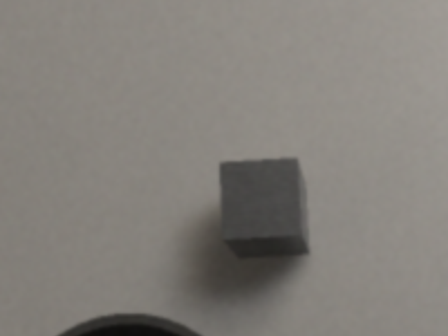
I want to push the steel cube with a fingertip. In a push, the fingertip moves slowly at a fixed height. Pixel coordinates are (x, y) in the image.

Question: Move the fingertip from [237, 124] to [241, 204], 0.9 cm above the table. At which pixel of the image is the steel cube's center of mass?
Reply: [266, 210]

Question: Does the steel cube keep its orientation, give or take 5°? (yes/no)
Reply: no
